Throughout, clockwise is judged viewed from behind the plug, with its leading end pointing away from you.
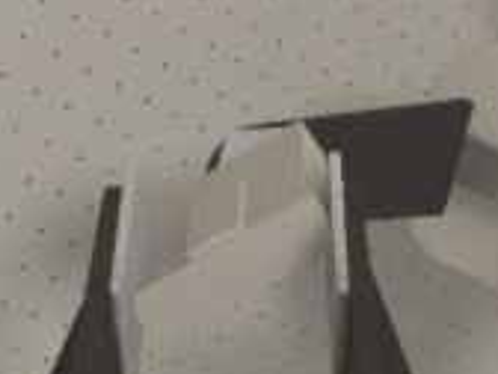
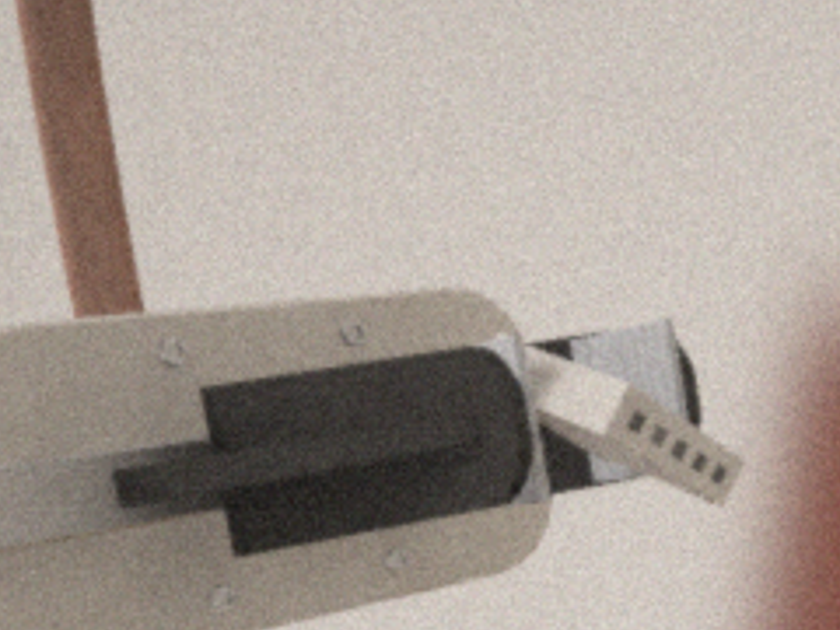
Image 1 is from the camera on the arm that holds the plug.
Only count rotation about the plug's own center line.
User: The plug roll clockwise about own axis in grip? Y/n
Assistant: no

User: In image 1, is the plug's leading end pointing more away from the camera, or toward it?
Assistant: away

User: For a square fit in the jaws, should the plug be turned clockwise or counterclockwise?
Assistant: clockwise
